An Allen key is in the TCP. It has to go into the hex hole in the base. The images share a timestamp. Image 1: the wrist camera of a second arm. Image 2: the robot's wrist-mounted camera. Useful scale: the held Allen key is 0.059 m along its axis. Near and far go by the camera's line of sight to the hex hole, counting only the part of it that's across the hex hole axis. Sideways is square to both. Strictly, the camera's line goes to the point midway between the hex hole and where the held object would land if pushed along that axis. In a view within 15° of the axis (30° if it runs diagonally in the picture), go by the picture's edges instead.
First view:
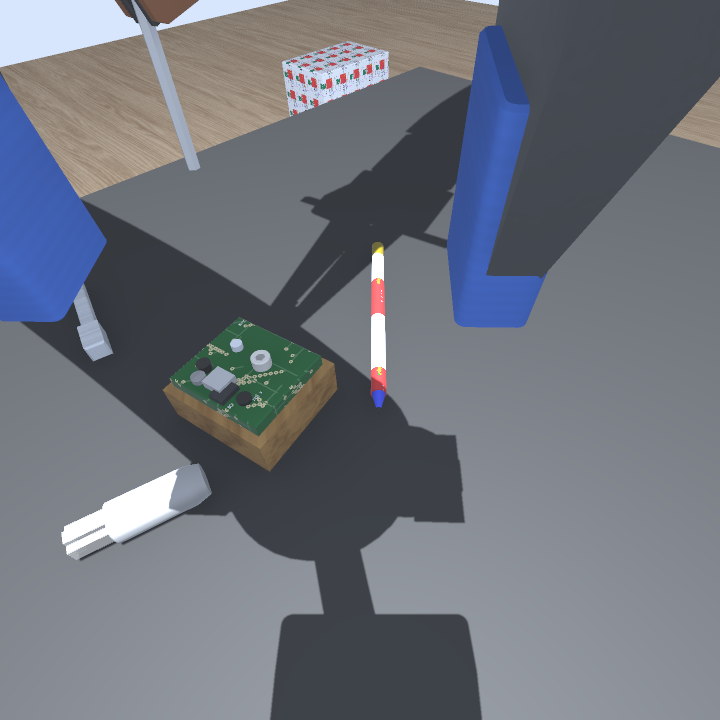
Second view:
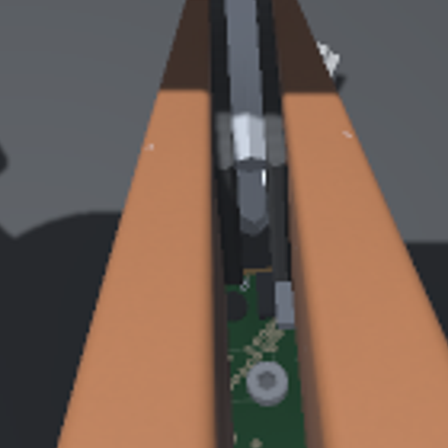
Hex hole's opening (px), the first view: (259, 356)
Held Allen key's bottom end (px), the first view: (194, 168)
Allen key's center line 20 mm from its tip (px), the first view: (168, 90)
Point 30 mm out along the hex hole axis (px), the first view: (243, 304)
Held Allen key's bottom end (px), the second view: (253, 211)
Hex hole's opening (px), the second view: (267, 379)
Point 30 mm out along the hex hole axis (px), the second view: (264, 336)
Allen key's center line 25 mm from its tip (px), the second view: (248, 134)
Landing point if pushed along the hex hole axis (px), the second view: (264, 370)
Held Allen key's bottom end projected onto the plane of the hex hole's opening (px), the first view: (257, 360)
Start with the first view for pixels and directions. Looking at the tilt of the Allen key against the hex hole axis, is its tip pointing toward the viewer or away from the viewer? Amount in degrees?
0°
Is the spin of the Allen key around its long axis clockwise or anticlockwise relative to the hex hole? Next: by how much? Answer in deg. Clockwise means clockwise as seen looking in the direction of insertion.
Unclear from this view: somewhere between 12° clockwise and 24° anticlockwise. A closer look or another angle would help.
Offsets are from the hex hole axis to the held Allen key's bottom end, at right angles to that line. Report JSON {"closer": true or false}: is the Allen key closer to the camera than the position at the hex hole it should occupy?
{"closer": true}
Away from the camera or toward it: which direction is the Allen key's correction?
Away from the camera.
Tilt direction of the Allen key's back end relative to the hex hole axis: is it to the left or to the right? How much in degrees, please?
0°
